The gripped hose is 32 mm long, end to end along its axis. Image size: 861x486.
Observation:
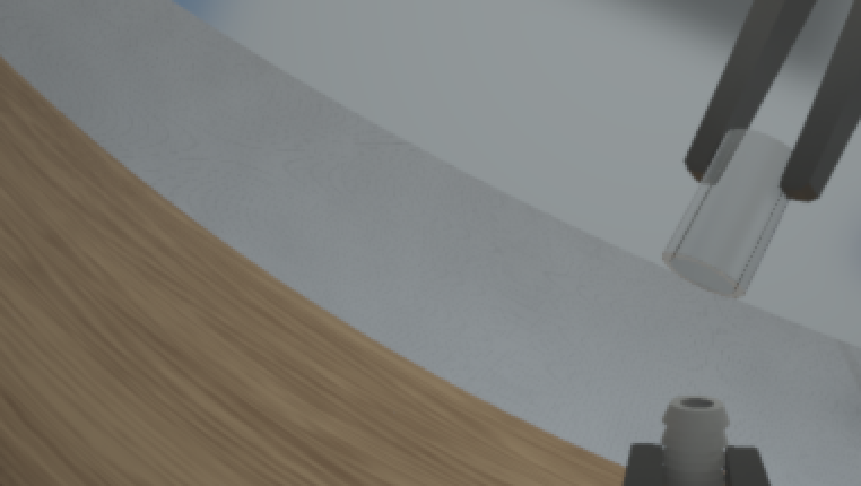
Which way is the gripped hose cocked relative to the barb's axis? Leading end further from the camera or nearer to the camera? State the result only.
nearer

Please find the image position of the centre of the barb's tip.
(697, 403)

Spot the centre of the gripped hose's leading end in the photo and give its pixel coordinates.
(702, 276)

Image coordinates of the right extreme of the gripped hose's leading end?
(744, 295)

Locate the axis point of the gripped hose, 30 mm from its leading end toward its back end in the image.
(760, 160)

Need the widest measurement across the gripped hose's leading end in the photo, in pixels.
92 px

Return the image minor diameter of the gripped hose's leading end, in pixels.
24 px

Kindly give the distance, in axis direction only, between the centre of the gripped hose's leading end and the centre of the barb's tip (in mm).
28.7 mm

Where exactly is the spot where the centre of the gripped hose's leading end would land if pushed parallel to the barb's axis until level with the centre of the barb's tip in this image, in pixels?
(694, 405)
